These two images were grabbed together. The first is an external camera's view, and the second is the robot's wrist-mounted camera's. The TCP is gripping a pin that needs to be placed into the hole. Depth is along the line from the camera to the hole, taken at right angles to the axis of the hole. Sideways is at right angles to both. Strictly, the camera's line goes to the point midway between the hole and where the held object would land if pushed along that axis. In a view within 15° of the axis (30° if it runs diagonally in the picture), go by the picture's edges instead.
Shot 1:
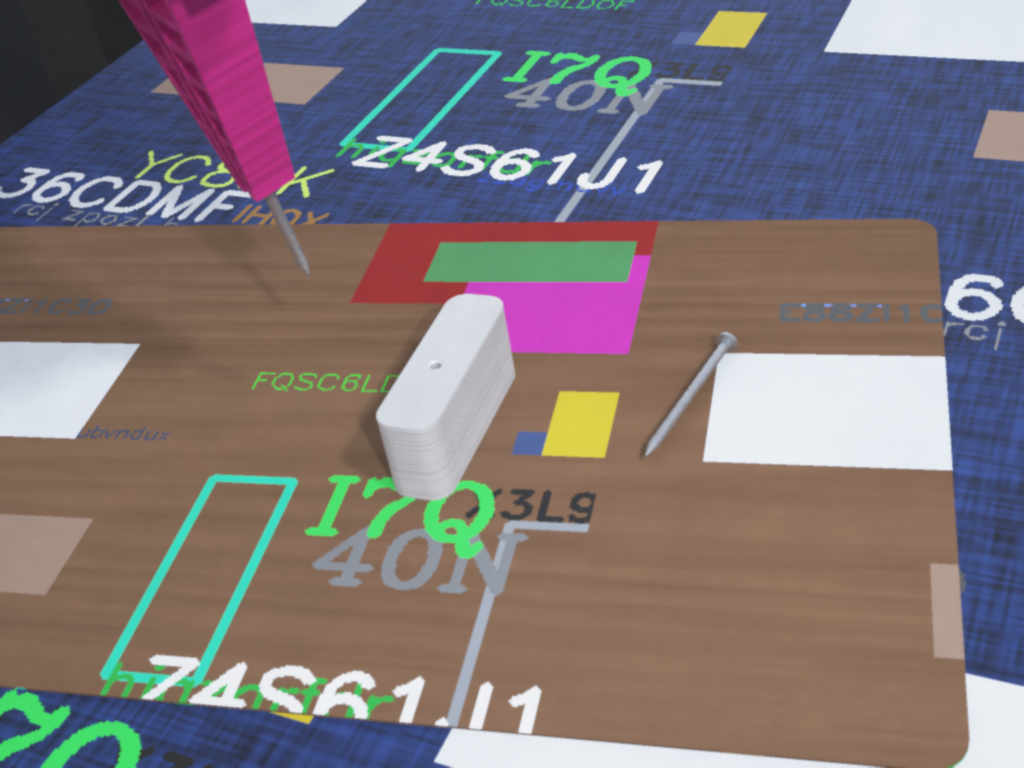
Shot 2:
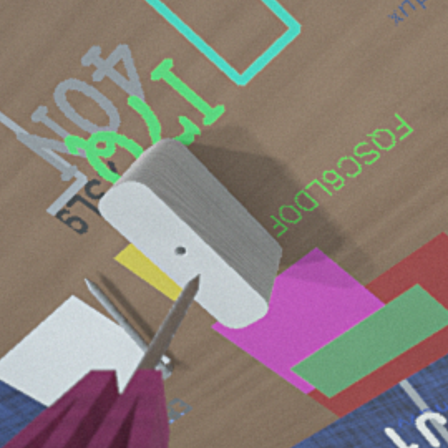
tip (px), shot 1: (308, 275)
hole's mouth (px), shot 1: (435, 364)
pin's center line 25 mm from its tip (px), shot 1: (275, 207)
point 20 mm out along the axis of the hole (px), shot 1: (423, 310)
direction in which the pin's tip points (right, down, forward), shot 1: [0.27, 0.70, 0.66]
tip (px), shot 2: (199, 274)
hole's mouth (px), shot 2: (180, 251)
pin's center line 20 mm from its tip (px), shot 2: (163, 338)
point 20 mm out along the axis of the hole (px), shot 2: (154, 300)
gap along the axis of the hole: 34.3 mm
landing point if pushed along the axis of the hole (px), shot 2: (237, 190)
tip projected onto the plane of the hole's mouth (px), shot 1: (335, 369)
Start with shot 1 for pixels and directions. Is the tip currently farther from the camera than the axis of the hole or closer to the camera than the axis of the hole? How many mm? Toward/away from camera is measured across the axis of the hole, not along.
farther, 10.2 mm
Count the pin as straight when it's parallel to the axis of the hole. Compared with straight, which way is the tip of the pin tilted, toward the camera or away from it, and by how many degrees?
Away from the camera, 3°
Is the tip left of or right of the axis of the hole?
left
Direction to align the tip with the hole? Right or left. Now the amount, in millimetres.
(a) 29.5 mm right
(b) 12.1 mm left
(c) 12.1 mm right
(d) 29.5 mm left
a
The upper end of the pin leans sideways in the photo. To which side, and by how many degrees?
Left, 8°
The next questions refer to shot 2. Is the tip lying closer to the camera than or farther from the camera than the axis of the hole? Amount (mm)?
closer, 30.4 mm
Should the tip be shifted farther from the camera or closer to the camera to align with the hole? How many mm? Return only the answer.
farther, 30.4 mm
